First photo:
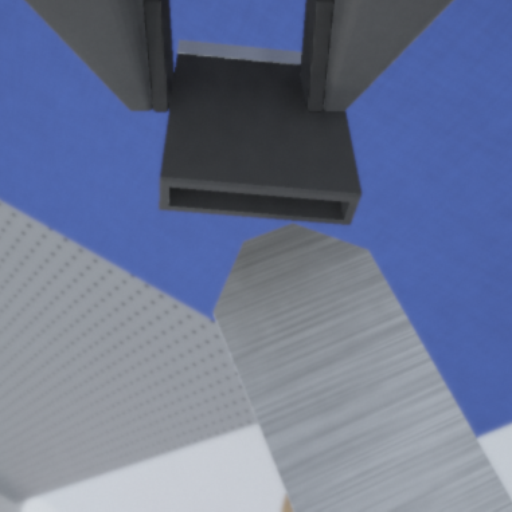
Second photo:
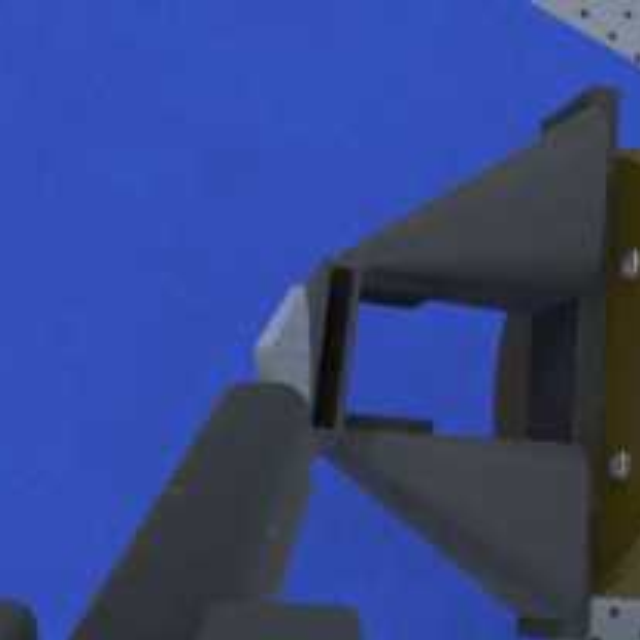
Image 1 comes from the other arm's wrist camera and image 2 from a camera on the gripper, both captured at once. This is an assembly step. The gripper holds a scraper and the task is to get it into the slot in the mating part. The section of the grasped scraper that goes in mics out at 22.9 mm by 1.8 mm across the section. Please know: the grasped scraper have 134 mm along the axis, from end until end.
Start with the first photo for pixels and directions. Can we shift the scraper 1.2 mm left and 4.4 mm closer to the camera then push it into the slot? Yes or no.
No. Swing the scraper's back end 22° left and 16° closer to the camera, pivoting on its tip. Turn it 10° clockwise, as seen from its back end. Then make that move, and guide it straight in.
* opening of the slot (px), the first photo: x=258, y=204
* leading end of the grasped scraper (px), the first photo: x=268, y=233
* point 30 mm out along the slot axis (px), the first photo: x=264, y=412
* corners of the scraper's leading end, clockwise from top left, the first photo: x=243, y=241, x=292, y=222, x=292, y=225, x=243, y=244
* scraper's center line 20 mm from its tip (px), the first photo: x=332, y=364
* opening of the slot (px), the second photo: x=333, y=348
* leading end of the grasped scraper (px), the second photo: x=307, y=353
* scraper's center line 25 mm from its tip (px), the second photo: x=289, y=393
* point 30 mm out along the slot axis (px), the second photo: x=372, y=307
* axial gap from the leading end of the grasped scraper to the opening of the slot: 1.6 mm
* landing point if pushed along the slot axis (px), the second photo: x=305, y=355
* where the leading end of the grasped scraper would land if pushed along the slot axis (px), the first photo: x=267, y=224
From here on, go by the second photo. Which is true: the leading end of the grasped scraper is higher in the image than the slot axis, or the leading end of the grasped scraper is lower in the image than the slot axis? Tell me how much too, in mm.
1.3 mm lower
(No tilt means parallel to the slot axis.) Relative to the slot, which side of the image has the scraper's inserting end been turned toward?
Right
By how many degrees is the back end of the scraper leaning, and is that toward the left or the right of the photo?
14°, toward the left.
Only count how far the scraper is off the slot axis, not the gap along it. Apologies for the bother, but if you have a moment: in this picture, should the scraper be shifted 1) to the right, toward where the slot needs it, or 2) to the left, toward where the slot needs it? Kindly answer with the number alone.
1
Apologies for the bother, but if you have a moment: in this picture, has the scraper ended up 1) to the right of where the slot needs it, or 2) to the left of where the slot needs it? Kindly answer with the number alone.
2
